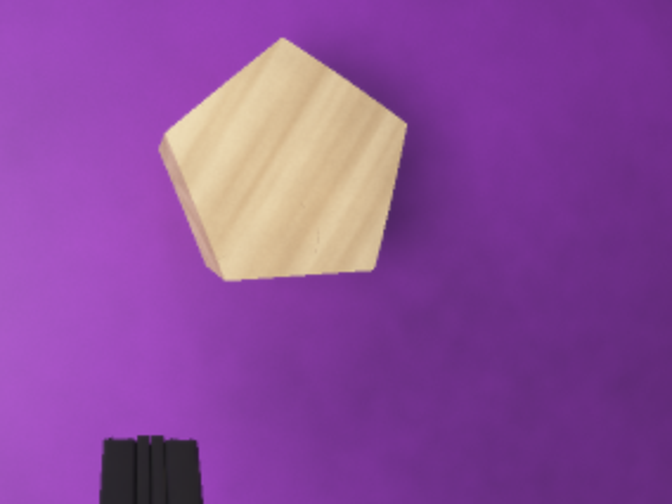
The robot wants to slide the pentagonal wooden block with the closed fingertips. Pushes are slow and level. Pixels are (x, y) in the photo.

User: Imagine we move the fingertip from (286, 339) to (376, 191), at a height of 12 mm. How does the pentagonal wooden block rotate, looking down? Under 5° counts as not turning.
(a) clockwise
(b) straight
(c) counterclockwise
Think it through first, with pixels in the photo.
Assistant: In the photo, it goes mostly up.
The center of mass is at (276, 172). Projected to the push's height, it's at (270, 173).
The push's line passes right of the center of mass.
Pushing up, right of the center of mass, turns it counterclockwise.
Answer: c
